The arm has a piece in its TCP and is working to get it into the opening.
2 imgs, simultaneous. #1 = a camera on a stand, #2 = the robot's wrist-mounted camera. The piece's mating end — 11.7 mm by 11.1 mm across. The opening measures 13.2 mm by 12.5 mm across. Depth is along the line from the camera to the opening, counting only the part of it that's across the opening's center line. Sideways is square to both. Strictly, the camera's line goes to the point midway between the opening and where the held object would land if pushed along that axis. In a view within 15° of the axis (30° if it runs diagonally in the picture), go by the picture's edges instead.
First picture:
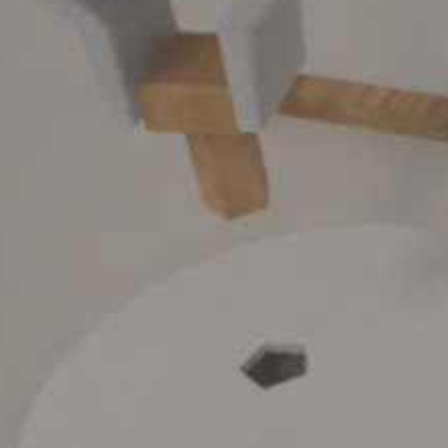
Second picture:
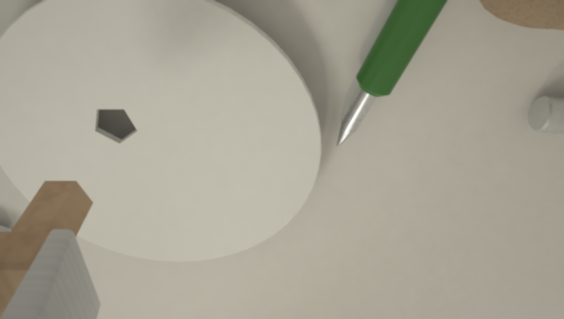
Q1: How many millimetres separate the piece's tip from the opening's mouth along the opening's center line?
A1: 35.1 mm
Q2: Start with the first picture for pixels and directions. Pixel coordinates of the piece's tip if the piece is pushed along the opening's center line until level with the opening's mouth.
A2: (280, 355)
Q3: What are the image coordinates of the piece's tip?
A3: (240, 202)
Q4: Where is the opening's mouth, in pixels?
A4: (275, 363)
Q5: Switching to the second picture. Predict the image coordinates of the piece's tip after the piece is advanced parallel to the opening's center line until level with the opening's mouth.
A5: (112, 118)
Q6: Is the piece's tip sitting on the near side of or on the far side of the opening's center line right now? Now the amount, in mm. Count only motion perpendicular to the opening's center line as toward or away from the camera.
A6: 1.9 mm to the near side
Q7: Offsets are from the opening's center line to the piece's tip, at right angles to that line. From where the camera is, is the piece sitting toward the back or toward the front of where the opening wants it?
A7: front
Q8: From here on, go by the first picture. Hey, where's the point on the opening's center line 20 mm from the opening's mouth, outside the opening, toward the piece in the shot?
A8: (253, 279)
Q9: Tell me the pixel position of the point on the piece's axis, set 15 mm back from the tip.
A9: (221, 130)
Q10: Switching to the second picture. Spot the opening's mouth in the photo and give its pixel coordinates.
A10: (114, 125)
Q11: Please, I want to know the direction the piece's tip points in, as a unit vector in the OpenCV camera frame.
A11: [0.00, -0.60, 0.80]
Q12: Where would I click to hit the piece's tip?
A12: (68, 194)
